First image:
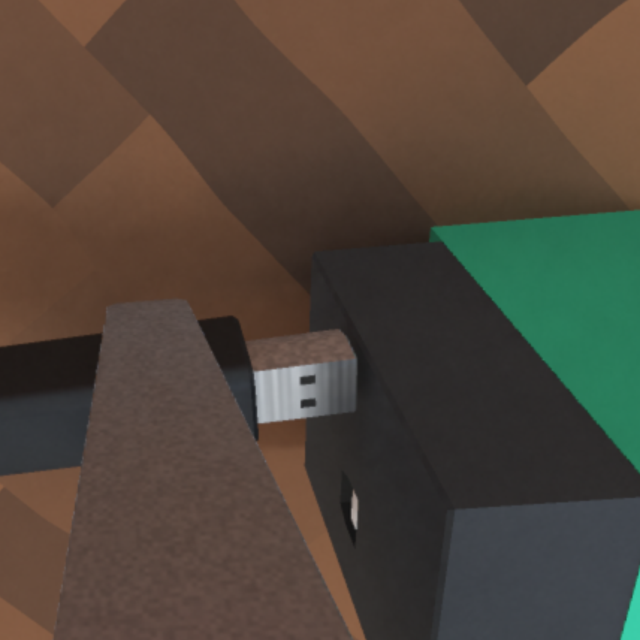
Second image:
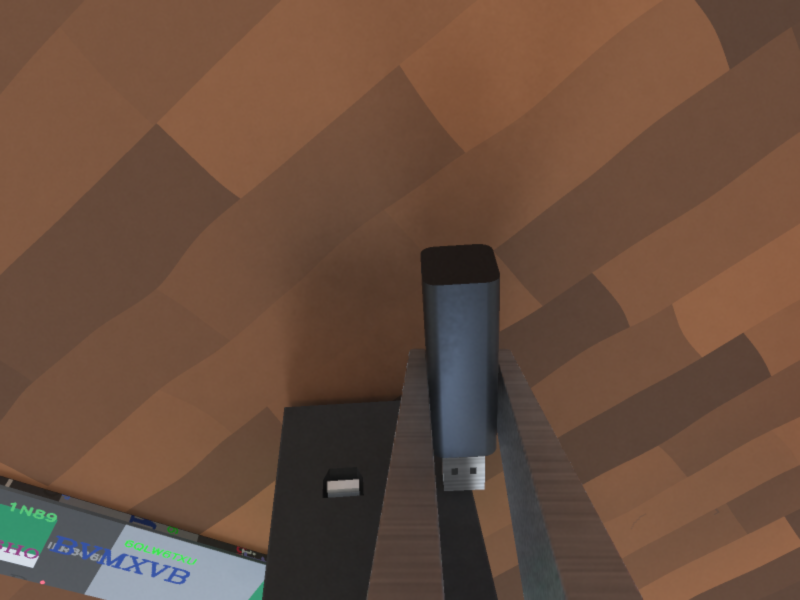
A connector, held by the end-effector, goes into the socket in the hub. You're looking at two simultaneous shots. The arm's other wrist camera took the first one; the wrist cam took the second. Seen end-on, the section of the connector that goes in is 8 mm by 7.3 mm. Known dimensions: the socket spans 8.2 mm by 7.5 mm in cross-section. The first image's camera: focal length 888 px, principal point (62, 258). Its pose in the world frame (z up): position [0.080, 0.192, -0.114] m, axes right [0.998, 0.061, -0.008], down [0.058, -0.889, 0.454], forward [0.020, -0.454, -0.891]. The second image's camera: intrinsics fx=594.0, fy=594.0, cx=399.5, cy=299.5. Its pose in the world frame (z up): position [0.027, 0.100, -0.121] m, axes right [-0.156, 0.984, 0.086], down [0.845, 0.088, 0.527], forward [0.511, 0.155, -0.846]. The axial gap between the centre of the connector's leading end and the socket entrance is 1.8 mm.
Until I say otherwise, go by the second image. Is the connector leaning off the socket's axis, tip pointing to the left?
no
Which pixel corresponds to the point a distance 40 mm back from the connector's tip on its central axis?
(459, 311)
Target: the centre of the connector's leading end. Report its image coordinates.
(462, 476)
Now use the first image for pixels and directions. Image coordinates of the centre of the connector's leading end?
(348, 365)
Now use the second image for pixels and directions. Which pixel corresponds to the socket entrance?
(343, 481)
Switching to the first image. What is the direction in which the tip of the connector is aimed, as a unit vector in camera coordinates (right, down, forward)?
[0.99, -0.14, -0.08]
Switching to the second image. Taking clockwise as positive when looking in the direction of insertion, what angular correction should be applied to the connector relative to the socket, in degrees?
-5°
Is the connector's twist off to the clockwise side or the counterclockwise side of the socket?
clockwise
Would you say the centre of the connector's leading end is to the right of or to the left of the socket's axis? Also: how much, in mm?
right, 24 mm
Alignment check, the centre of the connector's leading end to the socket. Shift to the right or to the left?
left
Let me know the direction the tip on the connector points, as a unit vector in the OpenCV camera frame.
[0.07, 0.85, 0.53]
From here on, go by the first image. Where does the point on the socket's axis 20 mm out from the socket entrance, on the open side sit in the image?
(198, 515)
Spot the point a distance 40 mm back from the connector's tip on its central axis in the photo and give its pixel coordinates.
(19, 408)
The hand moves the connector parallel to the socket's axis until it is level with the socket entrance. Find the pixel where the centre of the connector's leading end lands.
(363, 364)
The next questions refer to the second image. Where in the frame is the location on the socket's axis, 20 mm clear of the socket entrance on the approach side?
(337, 408)
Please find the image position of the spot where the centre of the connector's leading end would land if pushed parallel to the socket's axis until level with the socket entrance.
(462, 482)
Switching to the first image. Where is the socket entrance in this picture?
(348, 505)
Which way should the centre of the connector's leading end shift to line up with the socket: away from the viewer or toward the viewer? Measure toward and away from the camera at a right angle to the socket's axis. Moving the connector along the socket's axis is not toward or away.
away
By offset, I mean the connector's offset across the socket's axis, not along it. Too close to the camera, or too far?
Too close.
